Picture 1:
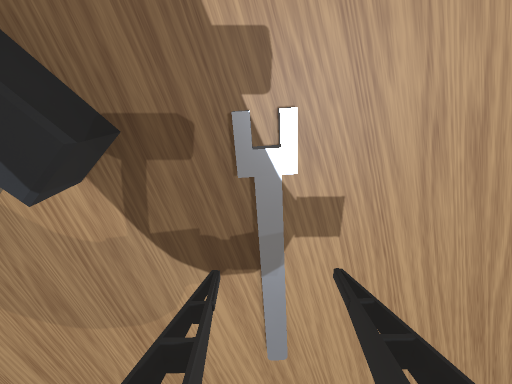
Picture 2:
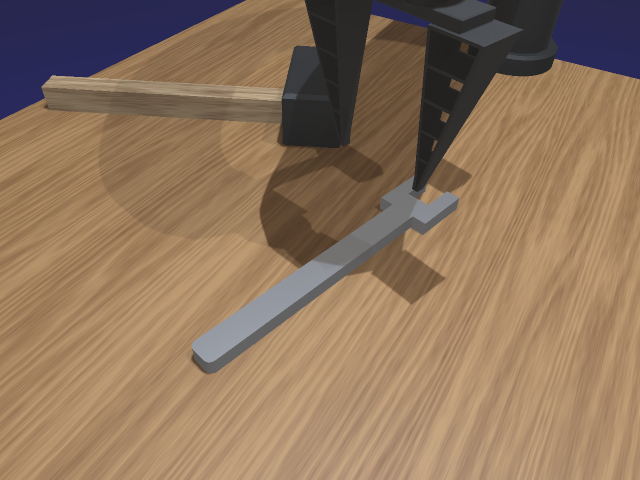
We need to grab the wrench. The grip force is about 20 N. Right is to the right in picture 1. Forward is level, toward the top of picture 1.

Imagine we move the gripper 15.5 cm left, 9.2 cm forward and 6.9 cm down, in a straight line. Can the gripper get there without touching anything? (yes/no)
no
